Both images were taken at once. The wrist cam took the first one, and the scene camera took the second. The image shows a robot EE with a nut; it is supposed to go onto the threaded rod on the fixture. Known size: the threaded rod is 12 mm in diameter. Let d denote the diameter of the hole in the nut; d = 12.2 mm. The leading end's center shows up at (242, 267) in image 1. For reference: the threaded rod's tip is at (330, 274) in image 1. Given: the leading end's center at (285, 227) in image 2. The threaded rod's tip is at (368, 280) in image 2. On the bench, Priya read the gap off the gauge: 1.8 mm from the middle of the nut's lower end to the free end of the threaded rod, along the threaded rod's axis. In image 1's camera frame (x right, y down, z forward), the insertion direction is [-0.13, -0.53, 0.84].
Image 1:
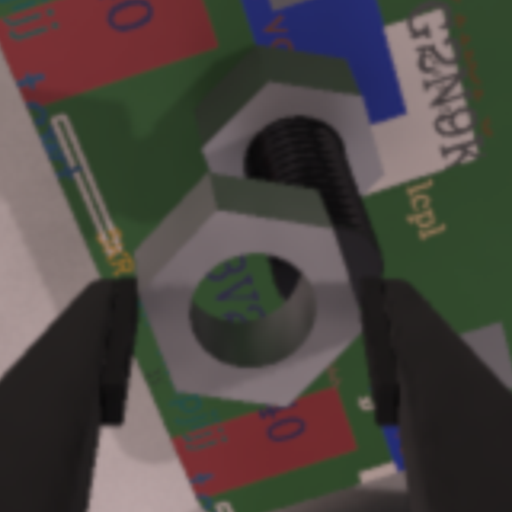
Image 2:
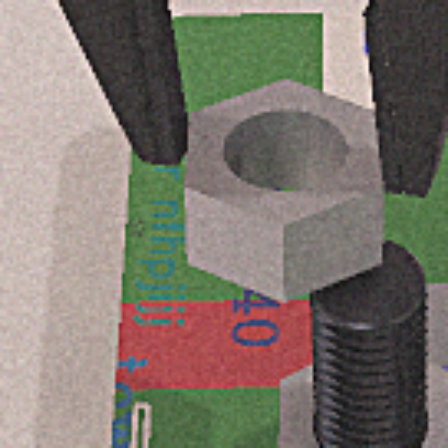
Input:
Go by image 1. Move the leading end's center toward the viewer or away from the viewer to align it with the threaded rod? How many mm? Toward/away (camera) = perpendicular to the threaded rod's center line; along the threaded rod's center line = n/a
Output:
5.0 mm away
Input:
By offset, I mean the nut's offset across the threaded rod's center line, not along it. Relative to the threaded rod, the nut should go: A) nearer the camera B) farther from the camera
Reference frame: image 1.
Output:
B
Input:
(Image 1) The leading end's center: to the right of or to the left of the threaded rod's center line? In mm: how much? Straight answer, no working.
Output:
8.5 mm left
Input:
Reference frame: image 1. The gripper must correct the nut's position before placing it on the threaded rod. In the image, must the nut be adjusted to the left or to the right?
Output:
To the right
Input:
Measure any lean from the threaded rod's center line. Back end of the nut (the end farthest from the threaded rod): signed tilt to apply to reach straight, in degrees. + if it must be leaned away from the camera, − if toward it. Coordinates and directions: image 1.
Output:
9°
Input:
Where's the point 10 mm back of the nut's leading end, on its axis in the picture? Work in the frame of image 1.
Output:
(253, 310)
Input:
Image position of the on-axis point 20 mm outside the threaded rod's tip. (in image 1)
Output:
(367, 393)
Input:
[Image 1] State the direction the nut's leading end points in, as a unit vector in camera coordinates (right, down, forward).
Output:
[-0.11, -0.39, 0.91]
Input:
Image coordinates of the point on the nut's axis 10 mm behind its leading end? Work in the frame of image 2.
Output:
(285, 150)
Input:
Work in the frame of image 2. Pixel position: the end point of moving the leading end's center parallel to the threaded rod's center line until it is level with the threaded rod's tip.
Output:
(286, 239)
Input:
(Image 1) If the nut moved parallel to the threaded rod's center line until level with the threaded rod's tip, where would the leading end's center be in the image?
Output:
(240, 257)
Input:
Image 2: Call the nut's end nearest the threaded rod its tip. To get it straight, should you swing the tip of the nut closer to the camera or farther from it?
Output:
farther
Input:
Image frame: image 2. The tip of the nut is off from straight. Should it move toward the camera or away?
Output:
away
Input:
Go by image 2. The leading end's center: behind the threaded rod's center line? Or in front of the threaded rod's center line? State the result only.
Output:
behind
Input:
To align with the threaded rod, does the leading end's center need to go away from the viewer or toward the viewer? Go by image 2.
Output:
toward
